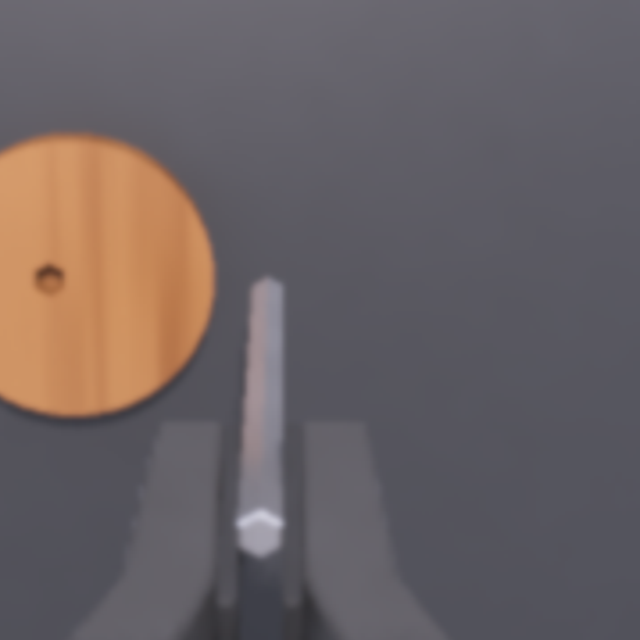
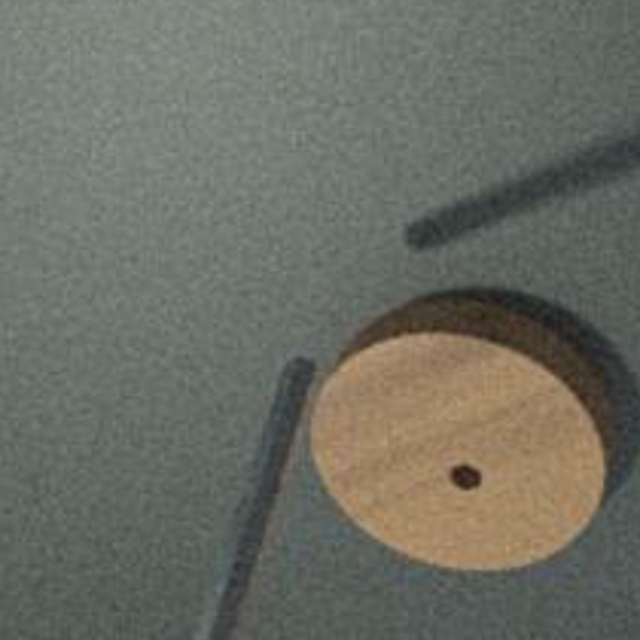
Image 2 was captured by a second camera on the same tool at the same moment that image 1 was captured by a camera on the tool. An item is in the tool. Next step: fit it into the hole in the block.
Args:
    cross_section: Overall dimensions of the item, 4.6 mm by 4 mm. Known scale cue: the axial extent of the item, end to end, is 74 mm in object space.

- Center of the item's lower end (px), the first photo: (268, 293)
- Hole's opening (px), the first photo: (49, 279)
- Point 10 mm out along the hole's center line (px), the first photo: (44, 296)
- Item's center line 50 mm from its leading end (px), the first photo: (263, 433)
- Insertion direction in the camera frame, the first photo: [-0.08, -0.28, 0.96]
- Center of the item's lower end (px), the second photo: (303, 370)
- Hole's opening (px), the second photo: (465, 477)
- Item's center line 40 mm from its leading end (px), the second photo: (226, 610)
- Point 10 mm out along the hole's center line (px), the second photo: (447, 526)
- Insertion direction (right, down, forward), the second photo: [0.33, -0.69, 0.64]
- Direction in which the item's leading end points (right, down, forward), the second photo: [0.23, -0.73, 0.64]
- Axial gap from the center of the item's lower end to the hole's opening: 13.0 mm
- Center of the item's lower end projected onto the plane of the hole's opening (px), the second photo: (333, 309)
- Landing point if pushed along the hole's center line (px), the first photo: (261, 272)
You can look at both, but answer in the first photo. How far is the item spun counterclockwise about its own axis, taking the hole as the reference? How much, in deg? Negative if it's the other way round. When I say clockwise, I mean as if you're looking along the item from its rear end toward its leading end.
1
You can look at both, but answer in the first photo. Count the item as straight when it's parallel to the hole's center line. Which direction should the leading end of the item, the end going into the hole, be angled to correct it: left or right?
left
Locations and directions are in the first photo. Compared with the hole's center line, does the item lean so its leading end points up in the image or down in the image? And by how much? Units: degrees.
Up, 3°
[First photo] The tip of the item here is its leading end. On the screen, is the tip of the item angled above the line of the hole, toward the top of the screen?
Yes
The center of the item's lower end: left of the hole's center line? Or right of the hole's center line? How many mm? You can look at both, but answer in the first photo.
Right, 29.5 mm
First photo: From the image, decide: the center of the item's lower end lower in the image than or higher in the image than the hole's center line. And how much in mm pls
Higher, 0.5 mm
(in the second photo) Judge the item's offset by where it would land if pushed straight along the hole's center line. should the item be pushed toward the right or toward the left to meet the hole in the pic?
toward the right
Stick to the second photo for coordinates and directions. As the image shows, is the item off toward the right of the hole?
No
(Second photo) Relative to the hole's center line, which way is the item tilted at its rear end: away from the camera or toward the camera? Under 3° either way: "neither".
neither
